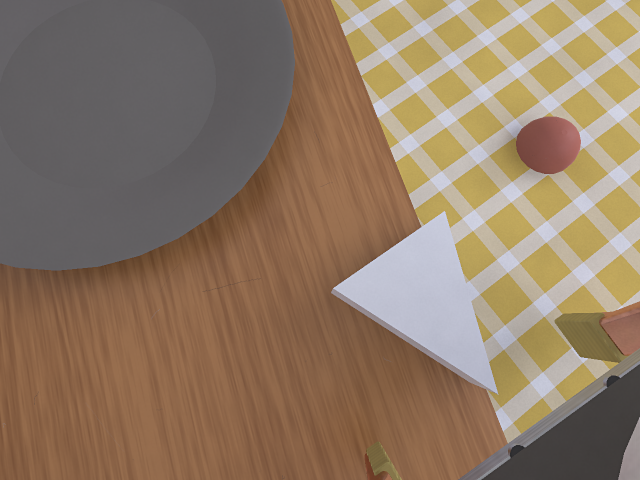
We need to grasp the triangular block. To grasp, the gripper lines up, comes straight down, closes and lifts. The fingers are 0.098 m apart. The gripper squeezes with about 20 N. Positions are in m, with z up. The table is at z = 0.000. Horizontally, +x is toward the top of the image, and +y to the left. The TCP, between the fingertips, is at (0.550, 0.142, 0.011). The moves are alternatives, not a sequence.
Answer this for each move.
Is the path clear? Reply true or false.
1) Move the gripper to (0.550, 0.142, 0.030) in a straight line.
true
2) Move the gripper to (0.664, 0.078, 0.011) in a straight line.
false
